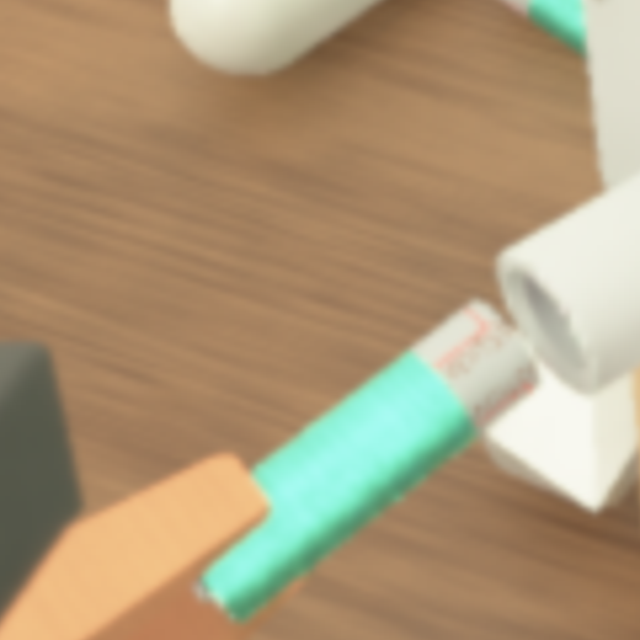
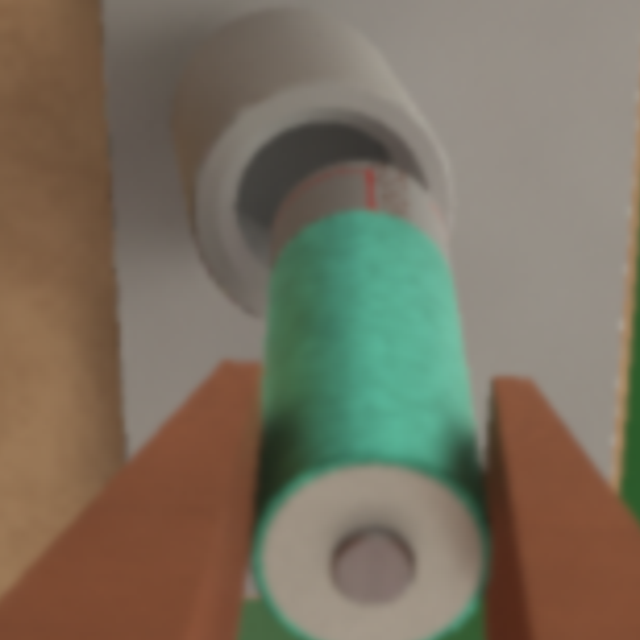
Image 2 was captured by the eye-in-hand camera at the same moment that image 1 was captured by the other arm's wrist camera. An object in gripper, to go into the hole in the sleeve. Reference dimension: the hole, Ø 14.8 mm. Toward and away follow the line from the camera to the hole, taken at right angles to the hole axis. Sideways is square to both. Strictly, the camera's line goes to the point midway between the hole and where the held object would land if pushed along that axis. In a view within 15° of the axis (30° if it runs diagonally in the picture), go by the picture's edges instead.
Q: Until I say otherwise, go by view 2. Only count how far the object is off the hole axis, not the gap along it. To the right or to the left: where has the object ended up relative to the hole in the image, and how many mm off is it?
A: To the right, 2 mm

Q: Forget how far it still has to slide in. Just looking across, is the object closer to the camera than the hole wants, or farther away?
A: farther away

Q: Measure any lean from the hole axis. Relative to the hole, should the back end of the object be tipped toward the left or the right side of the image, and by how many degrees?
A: Toward the right side, 8 degrees

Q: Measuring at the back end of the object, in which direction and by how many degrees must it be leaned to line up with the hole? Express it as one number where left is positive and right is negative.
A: -8°

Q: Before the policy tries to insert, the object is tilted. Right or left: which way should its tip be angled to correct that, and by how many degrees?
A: Left, 8 degrees
